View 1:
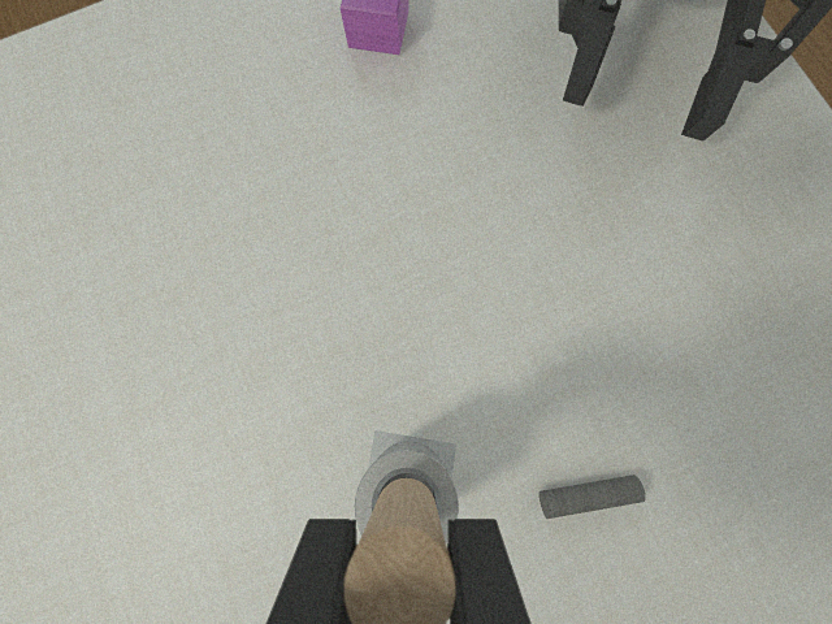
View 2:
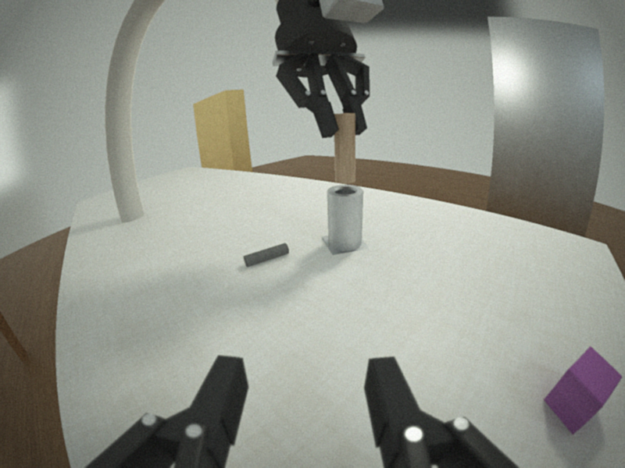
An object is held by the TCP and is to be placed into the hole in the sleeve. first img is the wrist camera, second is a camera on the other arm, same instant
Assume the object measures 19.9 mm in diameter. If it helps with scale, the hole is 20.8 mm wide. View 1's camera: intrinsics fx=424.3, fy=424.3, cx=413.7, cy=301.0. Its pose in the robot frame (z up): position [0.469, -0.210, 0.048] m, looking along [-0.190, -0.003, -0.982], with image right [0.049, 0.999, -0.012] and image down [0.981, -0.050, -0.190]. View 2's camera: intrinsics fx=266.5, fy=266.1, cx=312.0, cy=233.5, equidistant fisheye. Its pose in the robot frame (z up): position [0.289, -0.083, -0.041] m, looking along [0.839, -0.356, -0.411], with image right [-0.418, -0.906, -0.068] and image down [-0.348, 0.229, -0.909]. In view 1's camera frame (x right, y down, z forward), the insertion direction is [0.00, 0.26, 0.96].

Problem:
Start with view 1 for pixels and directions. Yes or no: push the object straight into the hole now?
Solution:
Yes. It's lined up and straight, so guide it straight in.
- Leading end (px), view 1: x=406, y=510
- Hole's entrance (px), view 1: x=406, y=505
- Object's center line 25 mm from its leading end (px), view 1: x=404, y=529
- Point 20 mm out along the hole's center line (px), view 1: x=405, y=518
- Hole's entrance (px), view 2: x=345, y=190
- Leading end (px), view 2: x=345, y=180
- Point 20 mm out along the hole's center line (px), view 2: x=345, y=171
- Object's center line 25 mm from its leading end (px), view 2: x=345, y=155
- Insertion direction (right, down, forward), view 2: [0.05, 0.88, 0.48]
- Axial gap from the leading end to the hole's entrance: 1.02 cm
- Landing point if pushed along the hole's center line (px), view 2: x=345, y=190
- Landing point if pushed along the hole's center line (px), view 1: x=406, y=504
